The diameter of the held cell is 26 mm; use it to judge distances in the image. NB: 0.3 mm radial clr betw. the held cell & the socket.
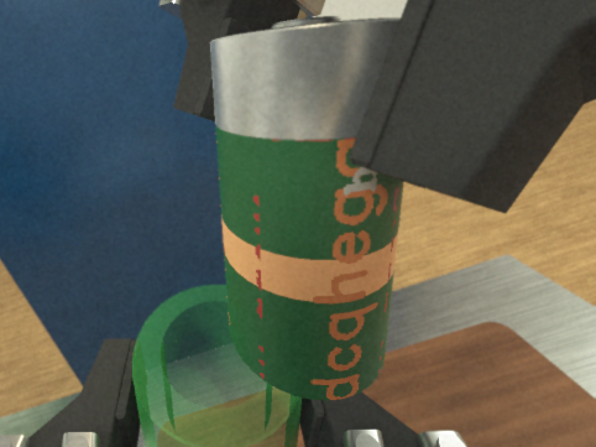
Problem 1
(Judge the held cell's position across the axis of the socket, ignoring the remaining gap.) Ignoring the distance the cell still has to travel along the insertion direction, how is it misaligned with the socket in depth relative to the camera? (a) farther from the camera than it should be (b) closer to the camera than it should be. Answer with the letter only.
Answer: b
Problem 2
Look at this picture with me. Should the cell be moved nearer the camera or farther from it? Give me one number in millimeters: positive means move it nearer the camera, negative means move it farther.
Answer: -8.8 mm
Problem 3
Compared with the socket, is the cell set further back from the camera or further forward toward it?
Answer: Further forward
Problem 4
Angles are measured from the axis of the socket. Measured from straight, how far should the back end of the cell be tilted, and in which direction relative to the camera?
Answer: 3°, toward the camera
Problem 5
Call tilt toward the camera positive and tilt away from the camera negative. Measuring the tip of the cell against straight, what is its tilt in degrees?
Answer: +3°
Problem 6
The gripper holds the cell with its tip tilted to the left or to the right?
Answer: The tip is tilted to the right.
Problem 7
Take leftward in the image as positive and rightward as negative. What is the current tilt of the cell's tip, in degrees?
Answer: -3°
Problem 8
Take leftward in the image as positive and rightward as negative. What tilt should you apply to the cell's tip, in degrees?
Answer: 3°
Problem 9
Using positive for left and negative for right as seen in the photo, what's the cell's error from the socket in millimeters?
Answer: -17.0 mm
